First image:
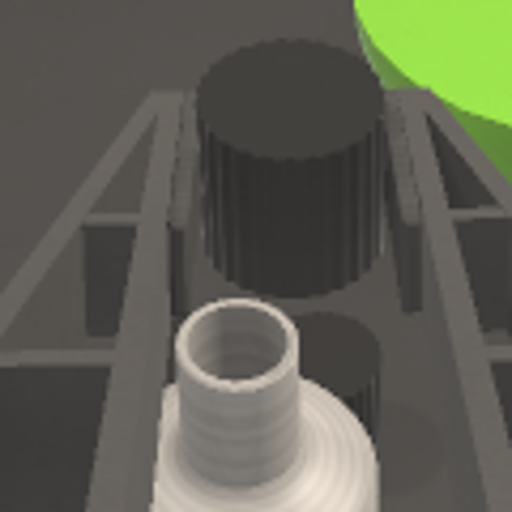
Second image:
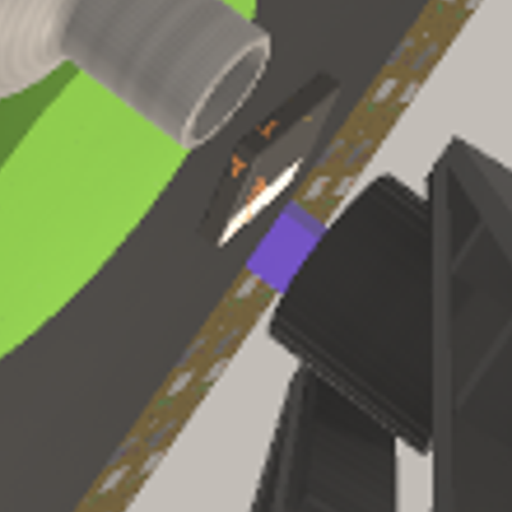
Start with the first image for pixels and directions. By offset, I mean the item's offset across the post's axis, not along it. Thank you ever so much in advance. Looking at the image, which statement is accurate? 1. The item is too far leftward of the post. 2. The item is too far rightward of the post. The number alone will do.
2
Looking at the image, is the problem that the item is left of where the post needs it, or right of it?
It's right of it.
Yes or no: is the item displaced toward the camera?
Yes
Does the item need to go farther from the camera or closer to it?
Farther from the camera, by 1 mm.
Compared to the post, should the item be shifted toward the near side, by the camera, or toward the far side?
Toward the far side, 1 mm.
